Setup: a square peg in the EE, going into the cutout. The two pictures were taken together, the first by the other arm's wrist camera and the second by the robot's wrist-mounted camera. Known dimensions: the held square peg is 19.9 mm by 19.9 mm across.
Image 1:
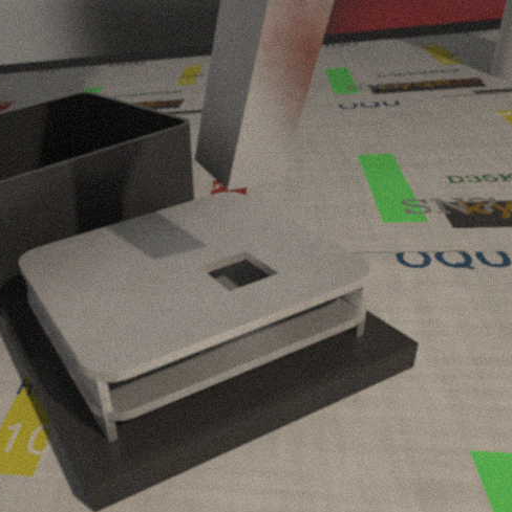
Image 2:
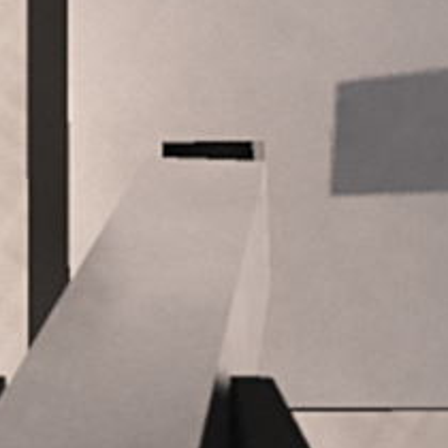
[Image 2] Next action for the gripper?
Tilt the square peg's back end 11° to the right and 7° toward the top of the picture, pivoting on its tip. Move the square peg 5 mm to the right and 3 mm toward the bottom of the picture. Then slide it straight in.
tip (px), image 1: (237, 170)
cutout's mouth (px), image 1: (238, 270)
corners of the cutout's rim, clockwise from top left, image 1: (199, 267), (246, 251), (279, 273), (229, 291)
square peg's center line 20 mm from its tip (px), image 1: (251, 106)
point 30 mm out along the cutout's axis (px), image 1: (237, 191)
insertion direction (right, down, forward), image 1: [0.12, 0.82, 0.56]
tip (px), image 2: (206, 220)
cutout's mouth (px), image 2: (214, 194)
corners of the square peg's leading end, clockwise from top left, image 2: (145, 157), (266, 161), (269, 285), (148, 278)
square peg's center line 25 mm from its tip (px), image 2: (186, 278)
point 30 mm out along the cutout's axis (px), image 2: (229, 226)
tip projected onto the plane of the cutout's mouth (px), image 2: (190, 180)
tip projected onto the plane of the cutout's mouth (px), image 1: (239, 277)
